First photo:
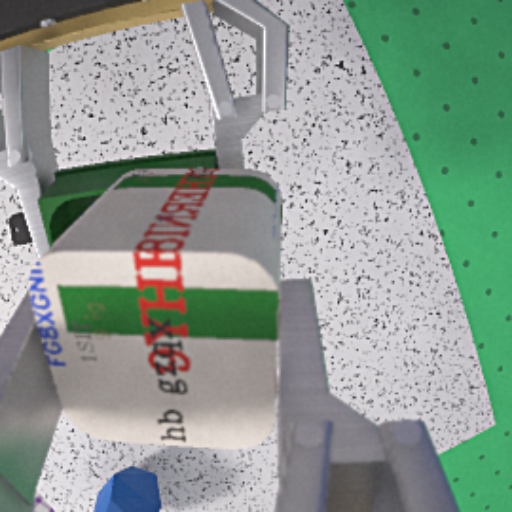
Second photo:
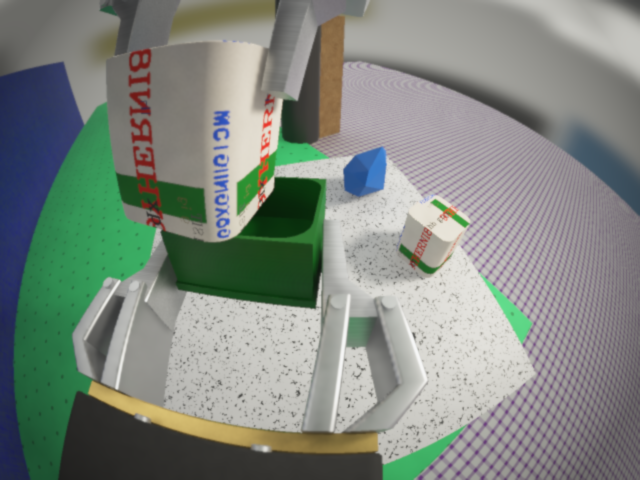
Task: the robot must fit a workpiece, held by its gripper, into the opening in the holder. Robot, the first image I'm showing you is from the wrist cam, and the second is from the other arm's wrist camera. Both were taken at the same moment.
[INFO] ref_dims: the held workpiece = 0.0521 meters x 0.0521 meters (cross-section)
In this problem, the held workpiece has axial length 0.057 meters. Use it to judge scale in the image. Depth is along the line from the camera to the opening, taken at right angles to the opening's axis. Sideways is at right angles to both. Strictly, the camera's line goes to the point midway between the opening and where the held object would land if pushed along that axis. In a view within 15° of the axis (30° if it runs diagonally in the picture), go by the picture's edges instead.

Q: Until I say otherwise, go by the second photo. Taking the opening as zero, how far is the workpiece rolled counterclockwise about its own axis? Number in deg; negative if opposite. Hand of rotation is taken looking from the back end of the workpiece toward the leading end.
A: -4

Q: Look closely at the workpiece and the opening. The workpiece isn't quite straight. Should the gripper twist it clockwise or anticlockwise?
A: anticlockwise

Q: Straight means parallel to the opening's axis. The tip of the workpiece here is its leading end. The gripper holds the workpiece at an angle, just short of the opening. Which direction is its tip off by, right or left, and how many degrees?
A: Left, 6 degrees

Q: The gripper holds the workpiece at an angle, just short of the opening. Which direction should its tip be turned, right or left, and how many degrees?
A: Right, 6 degrees

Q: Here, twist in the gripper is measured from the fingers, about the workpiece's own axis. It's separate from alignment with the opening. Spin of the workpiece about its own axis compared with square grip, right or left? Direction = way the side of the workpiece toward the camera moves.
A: left

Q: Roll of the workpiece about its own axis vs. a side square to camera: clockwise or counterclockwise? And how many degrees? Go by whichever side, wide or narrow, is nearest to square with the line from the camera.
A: 34° clockwise

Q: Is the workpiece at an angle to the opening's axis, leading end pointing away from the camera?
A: yes

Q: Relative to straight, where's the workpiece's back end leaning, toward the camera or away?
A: It's leaning toward the camera.
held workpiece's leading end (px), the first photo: (197, 249)
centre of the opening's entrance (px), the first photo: (137, 268)
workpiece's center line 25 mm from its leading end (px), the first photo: (182, 288)
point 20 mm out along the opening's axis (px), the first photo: (129, 300)
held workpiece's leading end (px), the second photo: (201, 196)
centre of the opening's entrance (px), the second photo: (253, 199)
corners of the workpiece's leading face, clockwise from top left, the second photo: (115, 216), (186, 166), (278, 182), (228, 248)
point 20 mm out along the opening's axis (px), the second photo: (249, 152)
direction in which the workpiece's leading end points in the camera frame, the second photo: [-0.16, 0.79, 0.59]
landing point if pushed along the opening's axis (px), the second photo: (202, 205)
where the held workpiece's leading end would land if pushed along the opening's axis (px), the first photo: (197, 243)

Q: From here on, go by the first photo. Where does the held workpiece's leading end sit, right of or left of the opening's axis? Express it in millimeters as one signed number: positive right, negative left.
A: 17.9

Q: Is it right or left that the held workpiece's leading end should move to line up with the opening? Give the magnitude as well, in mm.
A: 17.9 mm left
